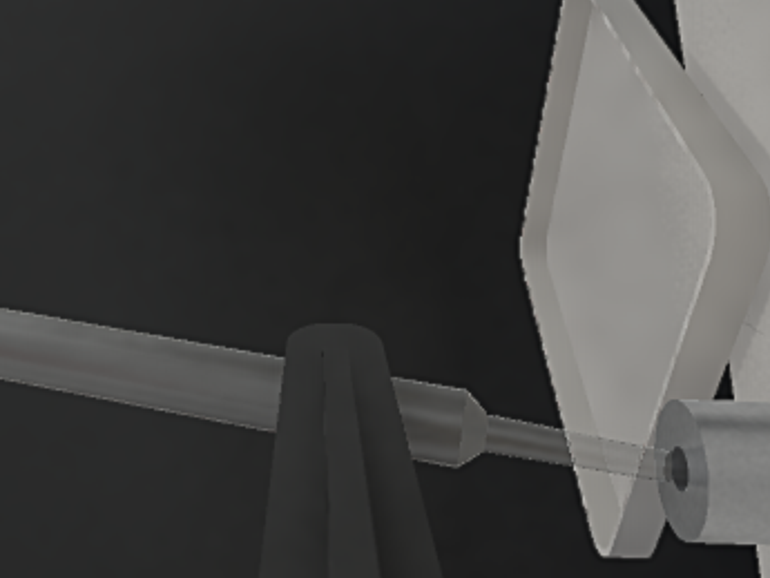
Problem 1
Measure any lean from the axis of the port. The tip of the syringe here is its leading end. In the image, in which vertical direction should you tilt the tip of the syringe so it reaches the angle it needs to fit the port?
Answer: Up

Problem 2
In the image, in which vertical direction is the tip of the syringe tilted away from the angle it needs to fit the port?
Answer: Down

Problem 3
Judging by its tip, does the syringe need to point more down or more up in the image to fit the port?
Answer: up

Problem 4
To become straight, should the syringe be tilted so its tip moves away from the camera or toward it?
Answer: It should be tilted so its tip moves away from the camera.

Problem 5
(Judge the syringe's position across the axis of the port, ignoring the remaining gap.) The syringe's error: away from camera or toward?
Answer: Away from the camera.

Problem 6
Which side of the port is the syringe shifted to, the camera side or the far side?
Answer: The far side, 2.1 mm.

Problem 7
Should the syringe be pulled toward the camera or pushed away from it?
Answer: pulled
